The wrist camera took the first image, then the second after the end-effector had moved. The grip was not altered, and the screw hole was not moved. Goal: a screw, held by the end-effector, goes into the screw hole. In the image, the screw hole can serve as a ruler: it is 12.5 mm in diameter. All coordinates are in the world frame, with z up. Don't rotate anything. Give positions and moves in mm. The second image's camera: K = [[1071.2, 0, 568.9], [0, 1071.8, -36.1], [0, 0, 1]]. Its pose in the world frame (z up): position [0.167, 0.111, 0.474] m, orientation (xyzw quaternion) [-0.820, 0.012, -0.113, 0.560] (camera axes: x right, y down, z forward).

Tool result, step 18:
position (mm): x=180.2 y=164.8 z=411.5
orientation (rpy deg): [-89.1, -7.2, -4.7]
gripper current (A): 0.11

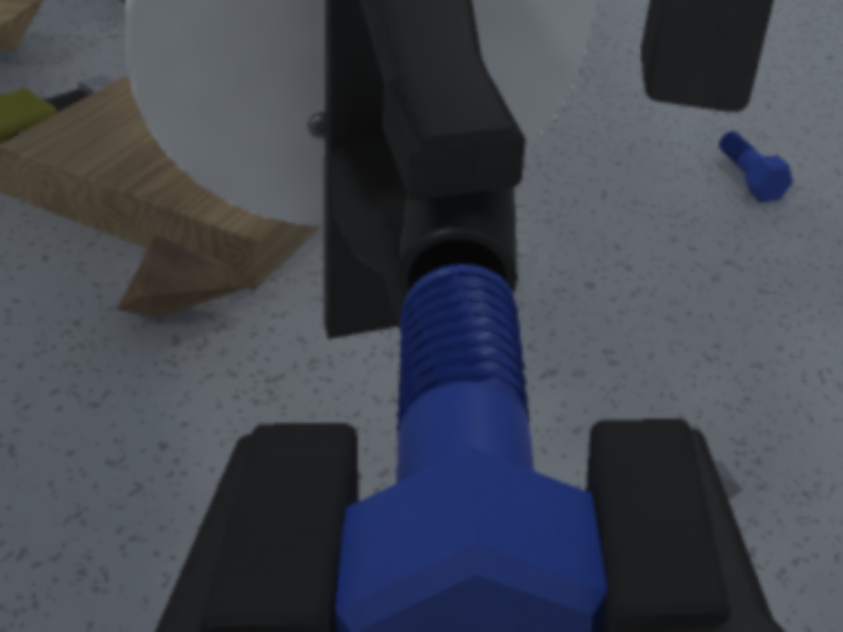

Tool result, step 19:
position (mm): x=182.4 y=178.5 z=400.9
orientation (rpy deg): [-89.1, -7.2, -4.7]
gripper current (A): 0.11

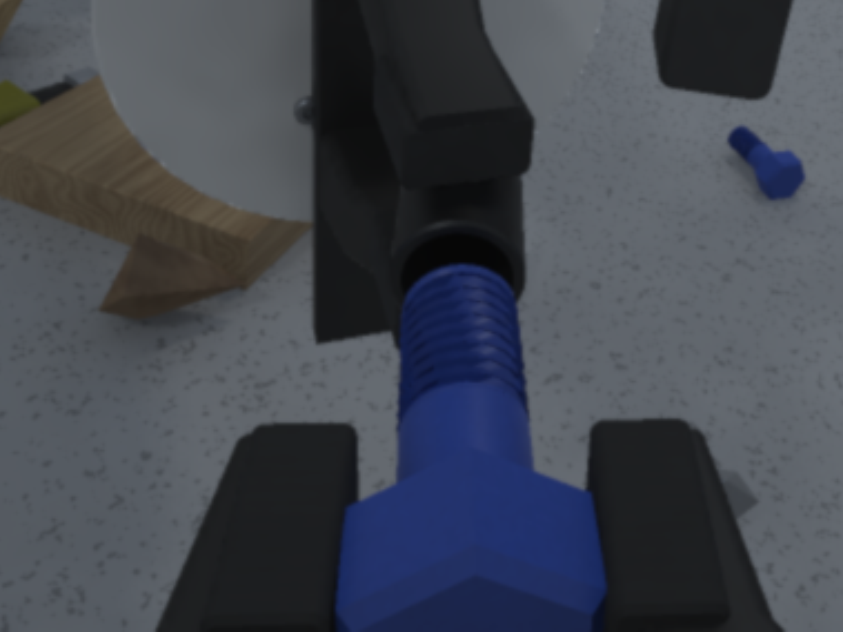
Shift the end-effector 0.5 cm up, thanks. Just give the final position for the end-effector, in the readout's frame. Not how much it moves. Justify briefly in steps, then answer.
Now at x=182.4 y=178.5 z=400.9
Move by x=0.0 y=0.0 z=5.0
x: 182.4 + 0.0 = 182.4
y: 178.5 + 0.0 = 178.5
z: 400.9 + 5.0 = 405.9
Final answer: x=182.4 y=178.5 z=405.9
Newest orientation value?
[-89.1, -7.2, -4.7]
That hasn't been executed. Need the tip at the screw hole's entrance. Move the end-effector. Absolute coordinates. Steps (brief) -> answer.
Now at x=182.4 y=178.5 z=400.9
Move by x=0.6 y=8.5 z=-2.9
x: 182.4 + 0.6 = 183.0
y: 178.5 + 8.5 = 187.0
z: 400.9 - 2.9 = 398.0
Final answer: x=183.0 y=187.0 z=398.0
